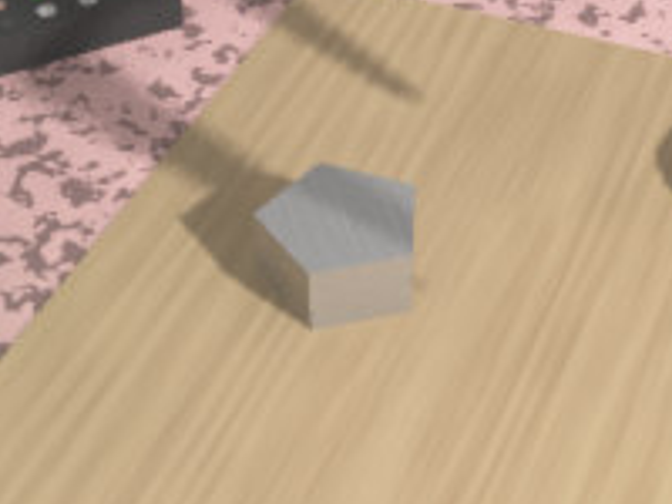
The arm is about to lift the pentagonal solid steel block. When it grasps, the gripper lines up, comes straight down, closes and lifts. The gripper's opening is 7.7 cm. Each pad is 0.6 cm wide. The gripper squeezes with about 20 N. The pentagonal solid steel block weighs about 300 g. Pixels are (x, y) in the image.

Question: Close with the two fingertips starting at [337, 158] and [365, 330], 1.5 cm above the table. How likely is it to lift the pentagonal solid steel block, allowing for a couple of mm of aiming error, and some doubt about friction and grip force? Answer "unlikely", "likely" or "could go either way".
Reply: likely
